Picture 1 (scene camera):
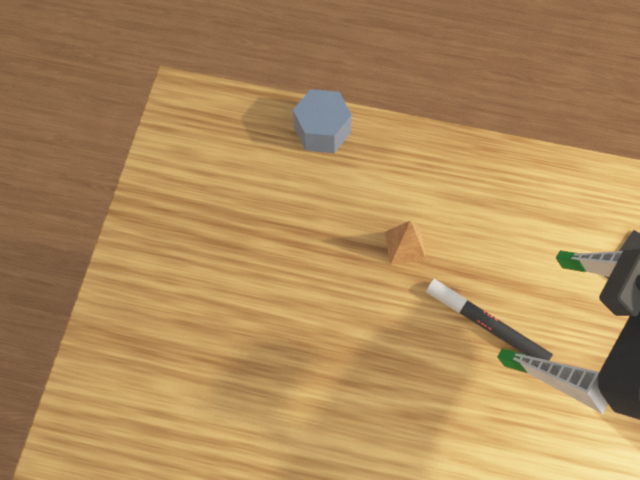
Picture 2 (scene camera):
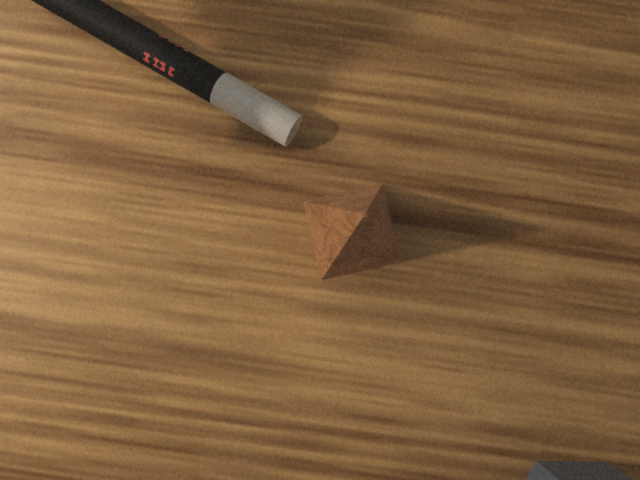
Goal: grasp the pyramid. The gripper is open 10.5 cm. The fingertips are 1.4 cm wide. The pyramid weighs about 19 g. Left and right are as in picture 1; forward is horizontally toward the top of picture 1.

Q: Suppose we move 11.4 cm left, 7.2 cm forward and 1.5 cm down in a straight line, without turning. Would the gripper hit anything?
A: No.
